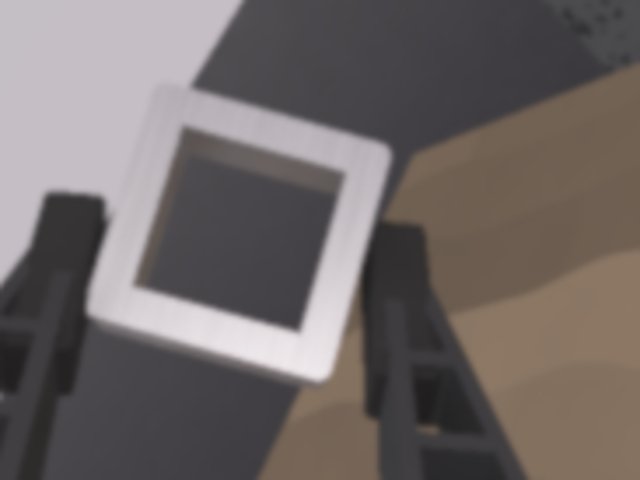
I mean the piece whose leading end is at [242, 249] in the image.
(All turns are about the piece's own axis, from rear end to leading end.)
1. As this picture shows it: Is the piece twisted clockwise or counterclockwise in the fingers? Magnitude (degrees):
11° clockwise
